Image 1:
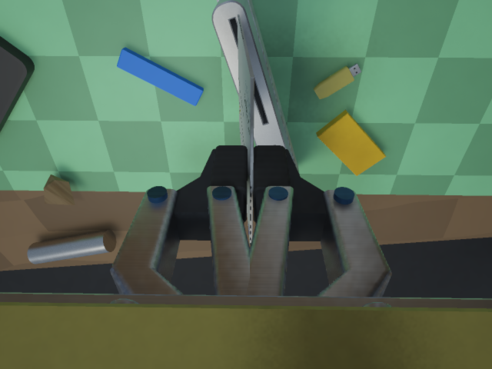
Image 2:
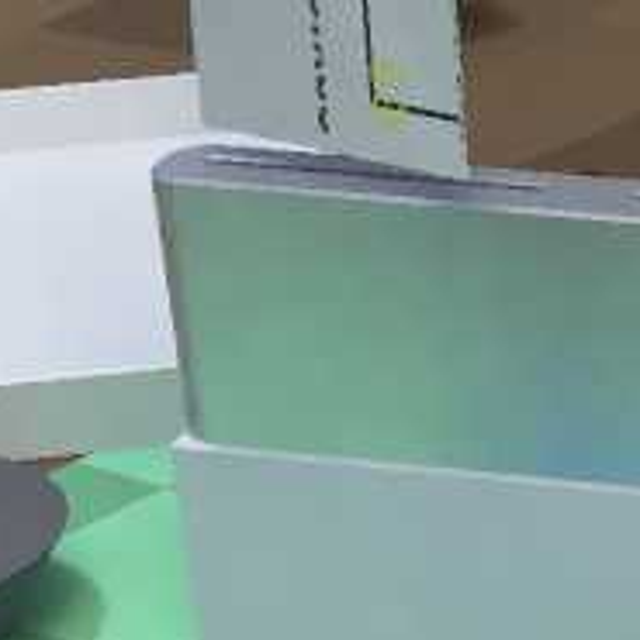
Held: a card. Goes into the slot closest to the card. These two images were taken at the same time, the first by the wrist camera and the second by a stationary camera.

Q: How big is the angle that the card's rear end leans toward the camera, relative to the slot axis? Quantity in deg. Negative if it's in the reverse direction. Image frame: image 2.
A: -3
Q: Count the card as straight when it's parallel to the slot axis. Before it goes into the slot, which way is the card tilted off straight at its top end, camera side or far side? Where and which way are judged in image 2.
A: Far side
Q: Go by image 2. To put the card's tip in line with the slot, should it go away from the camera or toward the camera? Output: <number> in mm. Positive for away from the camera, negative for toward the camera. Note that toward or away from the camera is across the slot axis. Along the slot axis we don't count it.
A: +2.3
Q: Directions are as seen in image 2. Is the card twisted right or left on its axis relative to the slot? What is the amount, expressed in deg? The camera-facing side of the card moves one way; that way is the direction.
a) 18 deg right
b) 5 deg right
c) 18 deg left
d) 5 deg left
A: c
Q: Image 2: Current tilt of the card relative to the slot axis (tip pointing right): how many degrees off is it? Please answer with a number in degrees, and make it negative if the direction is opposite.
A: -2
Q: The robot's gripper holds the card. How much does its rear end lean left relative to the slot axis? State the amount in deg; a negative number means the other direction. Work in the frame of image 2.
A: -2
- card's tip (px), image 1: x=239, y=75
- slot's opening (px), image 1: x=250, y=76
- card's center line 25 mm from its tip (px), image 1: x=241, y=94
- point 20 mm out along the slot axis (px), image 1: x=250, y=91
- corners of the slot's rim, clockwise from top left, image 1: x=229, y=20, x=234, y=18, x=268, y=123, x=263, y=124
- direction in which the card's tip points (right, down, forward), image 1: [-0.05, -0.58, 0.81]
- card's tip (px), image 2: x=332, y=152
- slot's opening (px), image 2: x=372, y=172
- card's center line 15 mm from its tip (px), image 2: x=324, y=54
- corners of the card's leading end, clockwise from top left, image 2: x=208, y=126, x=212, y=125, x=461, y=178, x=457, y=180
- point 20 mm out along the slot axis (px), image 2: x=357, y=46
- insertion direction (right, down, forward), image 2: [0.01, 0.86, 0.51]
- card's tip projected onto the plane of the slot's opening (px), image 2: x=336, y=180
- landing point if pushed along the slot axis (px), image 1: x=239, y=72
